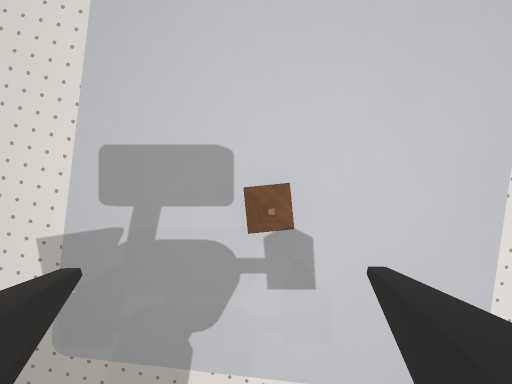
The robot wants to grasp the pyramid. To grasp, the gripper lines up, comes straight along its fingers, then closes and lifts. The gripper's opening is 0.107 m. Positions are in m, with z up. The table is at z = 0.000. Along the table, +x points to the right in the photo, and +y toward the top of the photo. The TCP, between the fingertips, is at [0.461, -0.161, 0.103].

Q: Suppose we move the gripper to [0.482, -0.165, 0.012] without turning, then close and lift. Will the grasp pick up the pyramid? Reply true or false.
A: false

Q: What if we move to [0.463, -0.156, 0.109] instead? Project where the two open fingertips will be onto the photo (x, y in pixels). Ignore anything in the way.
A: [76, 262] and [380, 260]

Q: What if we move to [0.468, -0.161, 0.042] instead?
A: [160, 238] and [333, 237]

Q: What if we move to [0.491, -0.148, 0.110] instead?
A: [154, 240] and [461, 239]

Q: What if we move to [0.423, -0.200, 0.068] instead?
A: [52, 323] and [262, 321]

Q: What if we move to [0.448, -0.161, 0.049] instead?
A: [119, 240] and [303, 240]

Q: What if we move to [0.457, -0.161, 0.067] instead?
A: [120, 248] and [328, 247]
